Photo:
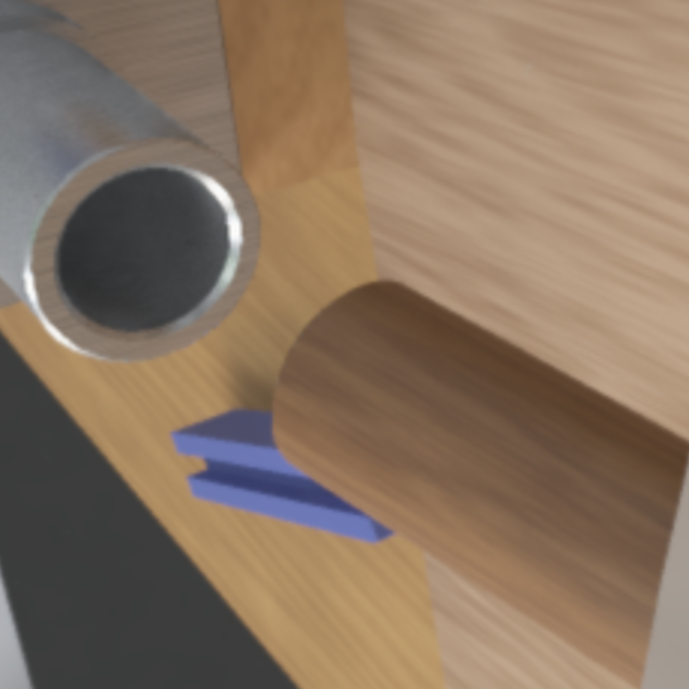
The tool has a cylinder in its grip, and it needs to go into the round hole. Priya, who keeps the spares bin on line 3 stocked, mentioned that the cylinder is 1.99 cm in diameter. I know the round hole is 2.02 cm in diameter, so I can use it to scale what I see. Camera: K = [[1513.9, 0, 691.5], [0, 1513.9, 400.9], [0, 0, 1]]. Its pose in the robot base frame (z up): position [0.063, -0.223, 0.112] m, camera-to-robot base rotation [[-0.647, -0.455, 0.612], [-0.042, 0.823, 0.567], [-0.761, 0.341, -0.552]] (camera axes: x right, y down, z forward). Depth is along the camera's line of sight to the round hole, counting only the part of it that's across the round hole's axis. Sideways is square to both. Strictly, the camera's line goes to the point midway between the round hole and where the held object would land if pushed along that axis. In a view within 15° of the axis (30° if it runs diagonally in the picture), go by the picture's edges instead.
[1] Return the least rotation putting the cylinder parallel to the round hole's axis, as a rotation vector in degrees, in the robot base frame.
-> [0, 13, 5]
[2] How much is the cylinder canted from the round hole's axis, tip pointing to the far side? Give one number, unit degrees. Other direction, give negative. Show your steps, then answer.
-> Tip at (345, 372)
30 mm back along its center line: (592, 520)
If it were straight, that would be at (531, 535)
The difference has a component of 43.9 px to the far side
At about 7.48 px/mm, that's 43.9 / 7.48 = 5.9 mm
Its tail end leans asin(5.9 / 30) = 11° that way, so its tip points to the near side
So: -11
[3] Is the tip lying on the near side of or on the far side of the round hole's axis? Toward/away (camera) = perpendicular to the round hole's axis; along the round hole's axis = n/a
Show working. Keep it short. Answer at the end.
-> Tip at (345, 372), round hole at (150, 254)
Gap along the axis ≈ 42.7 mm
Pushed straight in, it lands at (150, 202)
Its miss has a component of 36.6 px to the near side
Scale that way ≈ 7.89 px/mm
Offset = 36.6 / 7.89 = 4.6 mm
So: near side
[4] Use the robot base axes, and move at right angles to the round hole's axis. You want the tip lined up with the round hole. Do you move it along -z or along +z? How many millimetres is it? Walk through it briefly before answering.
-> Move toward the bottom of the picture ≈ 4.3 mm, along [0.00, 0.55, 0.84]
Move to the far side ≈ 4.6 mm, along [0.00, 0.84, -0.55]
z: 4.3 × 0.84 + 4.6 × -0.55 = 1.1 mm
So: 1.1 mm +z
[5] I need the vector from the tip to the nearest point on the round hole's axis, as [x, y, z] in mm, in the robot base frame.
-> [0.0, 6.2, 1.1]
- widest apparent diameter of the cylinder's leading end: 187 px
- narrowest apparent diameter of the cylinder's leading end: 113 px
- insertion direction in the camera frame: [-0.65, -0.45, 0.61]
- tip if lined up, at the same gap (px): (341, 430)
